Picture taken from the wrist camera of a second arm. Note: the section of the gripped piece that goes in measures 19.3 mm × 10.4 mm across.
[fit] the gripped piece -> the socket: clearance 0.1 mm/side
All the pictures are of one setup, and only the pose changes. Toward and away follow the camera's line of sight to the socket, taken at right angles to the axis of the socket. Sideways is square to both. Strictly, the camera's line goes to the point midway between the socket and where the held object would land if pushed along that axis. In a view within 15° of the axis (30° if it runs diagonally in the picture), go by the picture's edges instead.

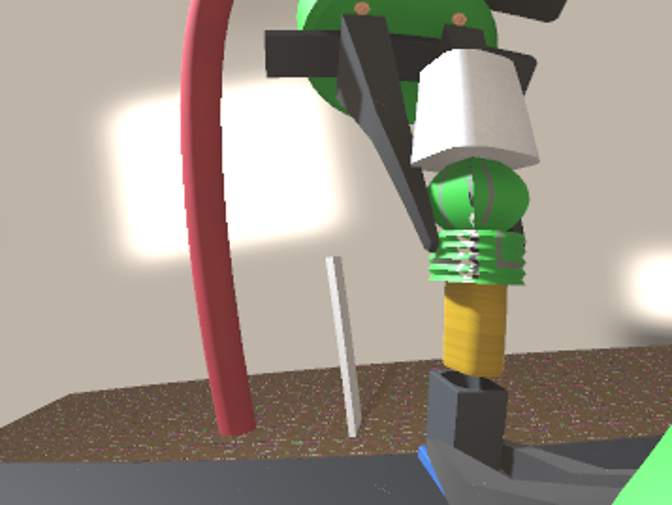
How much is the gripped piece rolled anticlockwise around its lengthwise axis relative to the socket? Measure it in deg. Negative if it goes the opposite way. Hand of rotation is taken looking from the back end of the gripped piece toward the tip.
10.5
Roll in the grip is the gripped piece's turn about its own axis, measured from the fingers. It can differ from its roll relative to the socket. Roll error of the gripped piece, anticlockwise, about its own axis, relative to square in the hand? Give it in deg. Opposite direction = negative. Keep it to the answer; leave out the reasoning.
10.5
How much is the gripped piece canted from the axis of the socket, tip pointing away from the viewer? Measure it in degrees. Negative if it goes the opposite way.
0.0
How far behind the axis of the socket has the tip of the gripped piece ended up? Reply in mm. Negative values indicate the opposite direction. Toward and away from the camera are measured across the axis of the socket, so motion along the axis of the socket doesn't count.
-2.3
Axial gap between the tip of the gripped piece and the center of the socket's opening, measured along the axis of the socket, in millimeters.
3.3 mm

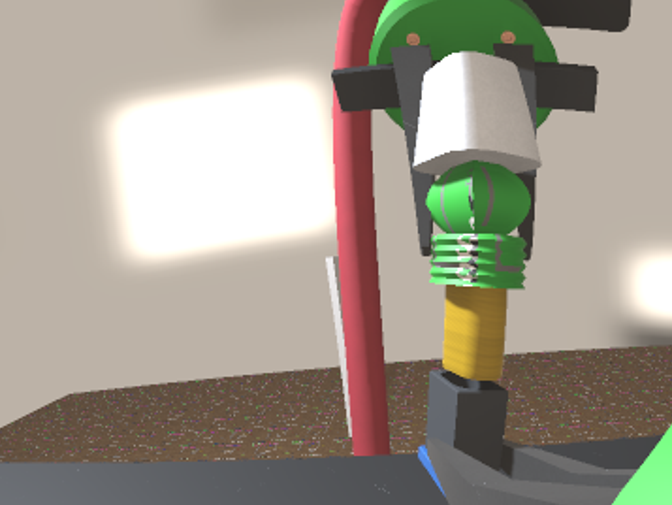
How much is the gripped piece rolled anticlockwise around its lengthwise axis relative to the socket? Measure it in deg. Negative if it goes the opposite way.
8.7
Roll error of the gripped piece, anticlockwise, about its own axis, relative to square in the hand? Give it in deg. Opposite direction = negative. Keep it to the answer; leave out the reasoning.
31.5
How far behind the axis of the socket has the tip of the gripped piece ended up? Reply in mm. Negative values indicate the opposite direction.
-2.5
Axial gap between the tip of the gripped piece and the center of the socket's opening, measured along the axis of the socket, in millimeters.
2.5 mm
